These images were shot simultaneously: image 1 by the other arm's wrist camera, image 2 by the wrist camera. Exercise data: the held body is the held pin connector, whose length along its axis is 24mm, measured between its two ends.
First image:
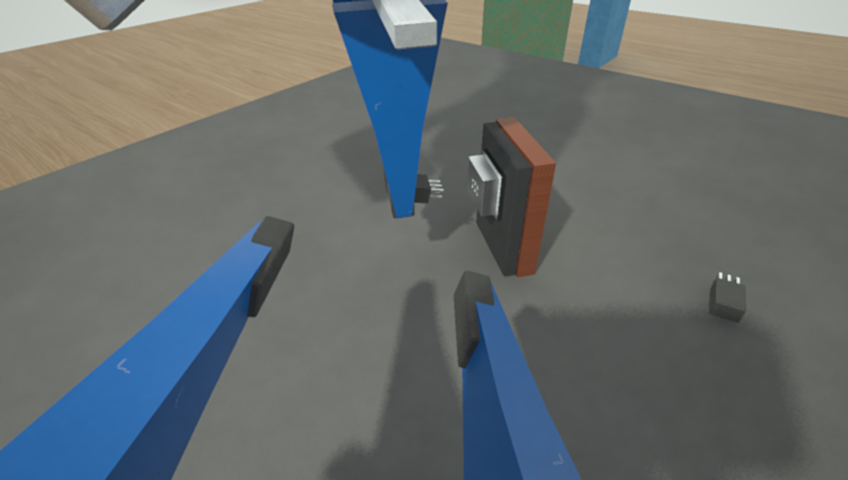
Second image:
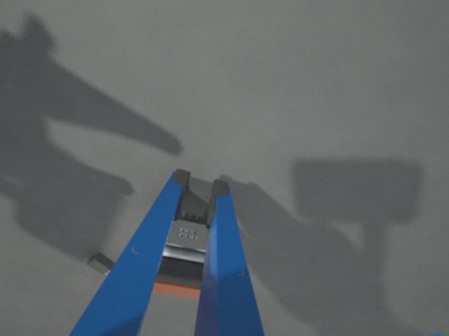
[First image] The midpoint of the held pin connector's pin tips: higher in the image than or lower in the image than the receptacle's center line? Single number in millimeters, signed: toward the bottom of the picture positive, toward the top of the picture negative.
-0.4
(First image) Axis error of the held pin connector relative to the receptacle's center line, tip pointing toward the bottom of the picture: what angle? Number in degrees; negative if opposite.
+10
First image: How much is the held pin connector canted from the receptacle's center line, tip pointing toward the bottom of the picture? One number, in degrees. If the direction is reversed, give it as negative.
+10
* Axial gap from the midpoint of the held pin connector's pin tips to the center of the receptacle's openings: 17.1 mm
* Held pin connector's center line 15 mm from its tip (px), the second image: (196, 197)
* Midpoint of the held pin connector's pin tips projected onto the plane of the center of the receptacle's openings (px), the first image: (476, 185)
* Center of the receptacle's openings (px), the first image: (474, 186)
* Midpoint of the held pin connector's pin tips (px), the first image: (440, 189)
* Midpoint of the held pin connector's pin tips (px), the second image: (190, 214)
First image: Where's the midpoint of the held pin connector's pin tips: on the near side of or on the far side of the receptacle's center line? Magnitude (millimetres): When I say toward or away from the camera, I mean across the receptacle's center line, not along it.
3.5 mm to the near side
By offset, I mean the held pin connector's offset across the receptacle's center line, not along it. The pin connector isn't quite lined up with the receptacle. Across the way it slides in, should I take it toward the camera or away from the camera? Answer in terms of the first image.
away
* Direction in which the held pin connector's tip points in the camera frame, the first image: [0.97, 0.03, 0.25]
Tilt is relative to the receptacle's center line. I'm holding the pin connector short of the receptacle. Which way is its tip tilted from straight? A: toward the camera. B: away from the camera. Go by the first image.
B
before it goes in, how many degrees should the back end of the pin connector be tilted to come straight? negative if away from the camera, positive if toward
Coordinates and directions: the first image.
-5°
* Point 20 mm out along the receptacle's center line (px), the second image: (196, 208)
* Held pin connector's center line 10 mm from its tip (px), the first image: (419, 188)
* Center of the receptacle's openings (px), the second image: (188, 233)
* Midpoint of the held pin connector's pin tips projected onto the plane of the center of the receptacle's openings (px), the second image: (183, 235)
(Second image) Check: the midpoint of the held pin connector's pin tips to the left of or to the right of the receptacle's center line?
Left
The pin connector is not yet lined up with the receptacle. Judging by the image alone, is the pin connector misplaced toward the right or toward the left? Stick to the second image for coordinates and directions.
Toward the left
